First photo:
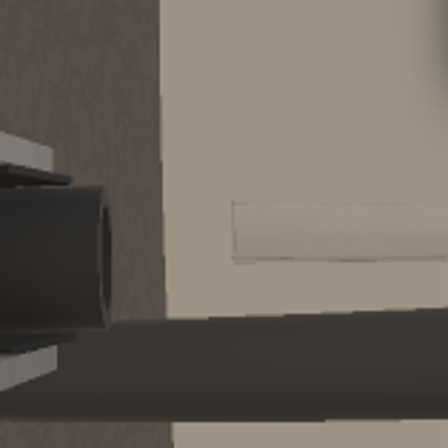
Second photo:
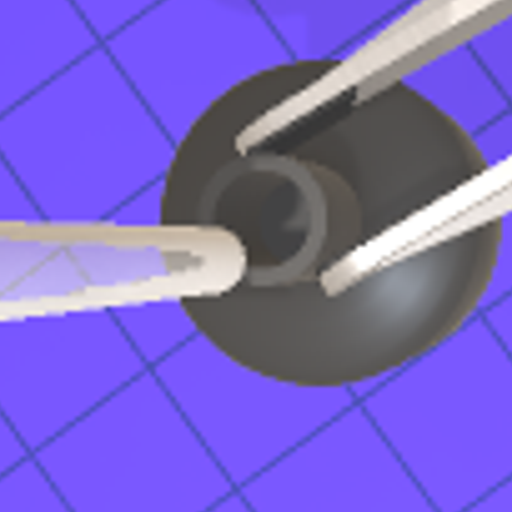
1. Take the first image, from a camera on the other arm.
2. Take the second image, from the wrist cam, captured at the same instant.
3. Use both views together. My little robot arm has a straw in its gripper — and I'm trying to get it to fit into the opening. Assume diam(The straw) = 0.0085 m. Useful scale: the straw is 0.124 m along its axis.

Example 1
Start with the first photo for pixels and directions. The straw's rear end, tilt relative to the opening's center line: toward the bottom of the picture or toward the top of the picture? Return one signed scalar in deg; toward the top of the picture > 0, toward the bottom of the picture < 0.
0

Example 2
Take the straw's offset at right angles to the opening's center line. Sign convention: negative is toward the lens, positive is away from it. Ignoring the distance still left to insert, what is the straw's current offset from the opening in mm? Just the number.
5.4

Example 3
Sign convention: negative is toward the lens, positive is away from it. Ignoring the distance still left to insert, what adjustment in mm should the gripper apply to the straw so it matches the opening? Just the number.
-5.4
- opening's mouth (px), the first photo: (106, 257)
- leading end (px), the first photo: (233, 231)
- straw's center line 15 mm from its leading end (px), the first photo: (344, 230)
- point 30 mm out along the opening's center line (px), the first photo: (338, 254)
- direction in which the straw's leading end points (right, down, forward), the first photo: [-0.99, 0.02, -0.12]
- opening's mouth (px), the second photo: (261, 219)
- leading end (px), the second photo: (213, 260)
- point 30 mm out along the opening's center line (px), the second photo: (208, 216)
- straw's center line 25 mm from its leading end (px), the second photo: (160, 262)
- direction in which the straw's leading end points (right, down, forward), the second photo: [0.14, -0.07, 0.99]
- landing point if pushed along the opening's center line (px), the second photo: (241, 259)
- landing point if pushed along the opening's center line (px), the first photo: (110, 233)

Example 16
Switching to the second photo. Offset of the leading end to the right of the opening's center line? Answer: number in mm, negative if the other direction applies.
-2.8
